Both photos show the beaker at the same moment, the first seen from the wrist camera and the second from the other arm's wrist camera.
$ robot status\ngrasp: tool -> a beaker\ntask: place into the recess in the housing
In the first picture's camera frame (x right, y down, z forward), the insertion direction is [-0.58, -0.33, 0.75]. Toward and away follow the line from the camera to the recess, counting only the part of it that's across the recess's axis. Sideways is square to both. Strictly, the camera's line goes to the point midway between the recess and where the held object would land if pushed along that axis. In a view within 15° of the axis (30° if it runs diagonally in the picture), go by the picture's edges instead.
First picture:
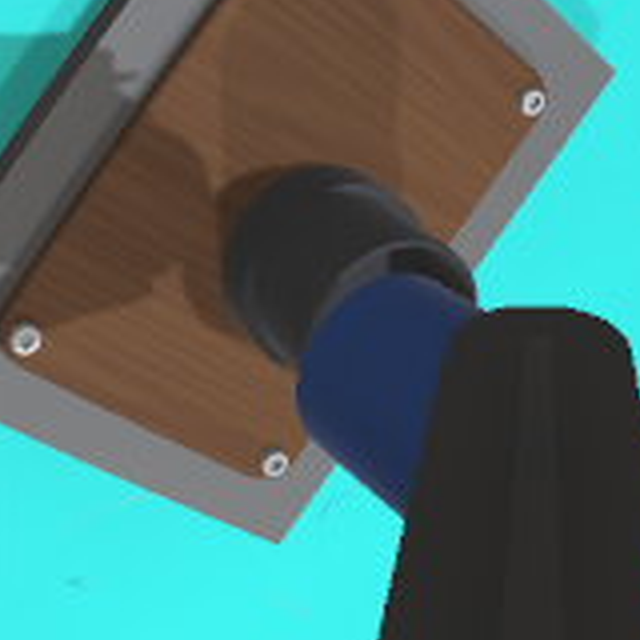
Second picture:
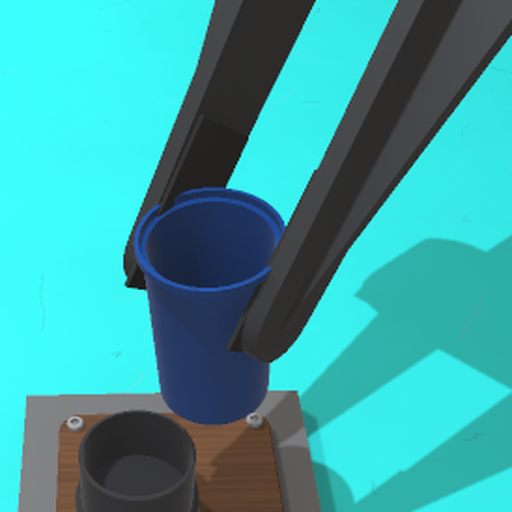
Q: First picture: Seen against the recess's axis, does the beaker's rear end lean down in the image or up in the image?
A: up

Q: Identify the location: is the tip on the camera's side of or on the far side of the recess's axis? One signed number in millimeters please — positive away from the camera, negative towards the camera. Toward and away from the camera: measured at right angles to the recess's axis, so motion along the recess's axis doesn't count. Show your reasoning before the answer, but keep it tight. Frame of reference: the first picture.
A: The first picture: tip at x=381, y=367, recess at x=395, y=332
The second picture: tip at x=213, y=381, recess at x=137, y=452
Let g be the gap along the axis, d the offset away from the first picture's camera, and s the offset downward in the first picture
s ≈ 5.6 mm
In the first picture it looks 1.8 mm out along the axis: 0.66 g + 0.75 d - 0.02 s = 1.8
In the second picture it looks 20.5 mm across the axis (right is positive): -0.99 d + 0.12 s = 20.5
Solving: g = 25.7 mm, d = -20.0 mm
Answer: -20.0

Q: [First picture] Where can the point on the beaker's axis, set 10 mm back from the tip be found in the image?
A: x=423, y=397

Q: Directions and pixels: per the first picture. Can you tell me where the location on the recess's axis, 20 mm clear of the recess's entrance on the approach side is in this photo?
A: x=458, y=386

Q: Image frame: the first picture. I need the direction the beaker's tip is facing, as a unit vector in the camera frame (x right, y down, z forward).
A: [-0.67, -0.31, 0.68]

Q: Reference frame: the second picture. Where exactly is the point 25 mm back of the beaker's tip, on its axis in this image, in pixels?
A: x=212, y=316

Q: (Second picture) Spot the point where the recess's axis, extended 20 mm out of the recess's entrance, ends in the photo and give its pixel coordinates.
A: x=137, y=405

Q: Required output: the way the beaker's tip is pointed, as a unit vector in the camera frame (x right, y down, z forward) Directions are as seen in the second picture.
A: [0.09, 0.58, 0.81]

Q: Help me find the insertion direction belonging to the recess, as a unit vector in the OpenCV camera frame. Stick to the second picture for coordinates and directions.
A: [0.00, 0.64, 0.76]

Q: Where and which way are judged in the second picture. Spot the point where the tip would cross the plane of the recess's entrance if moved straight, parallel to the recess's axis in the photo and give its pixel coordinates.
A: x=207, y=444

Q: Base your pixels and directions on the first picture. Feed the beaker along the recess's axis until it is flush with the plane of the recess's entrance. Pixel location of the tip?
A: x=302, y=293

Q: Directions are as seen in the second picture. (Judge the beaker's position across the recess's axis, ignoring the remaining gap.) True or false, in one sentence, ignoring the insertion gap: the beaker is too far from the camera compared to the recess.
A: True, it is too far from the camera.
